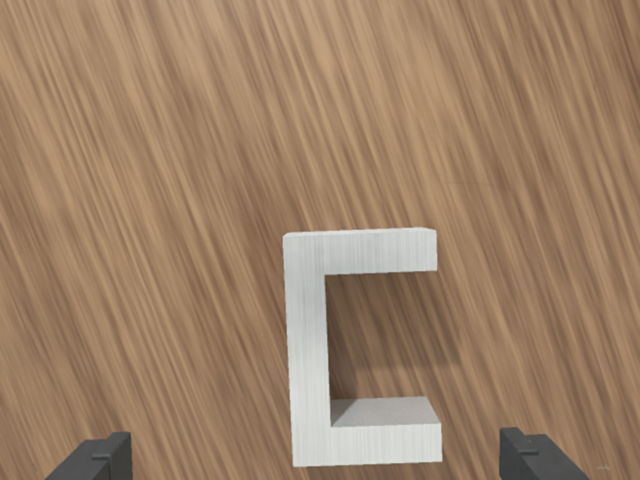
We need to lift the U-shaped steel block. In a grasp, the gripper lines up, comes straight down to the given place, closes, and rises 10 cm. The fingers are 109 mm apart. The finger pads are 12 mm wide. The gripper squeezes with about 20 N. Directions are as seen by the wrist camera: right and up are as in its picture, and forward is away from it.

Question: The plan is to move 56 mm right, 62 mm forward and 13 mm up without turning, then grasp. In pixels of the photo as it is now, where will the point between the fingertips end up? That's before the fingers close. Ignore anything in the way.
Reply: (449, 360)

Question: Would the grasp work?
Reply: No.

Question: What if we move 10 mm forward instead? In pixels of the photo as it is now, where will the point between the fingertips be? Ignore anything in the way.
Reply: (316, 439)

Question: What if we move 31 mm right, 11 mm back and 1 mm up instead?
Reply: (425, 466)

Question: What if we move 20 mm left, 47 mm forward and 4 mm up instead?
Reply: (266, 391)

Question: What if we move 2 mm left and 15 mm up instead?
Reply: (306, 402)
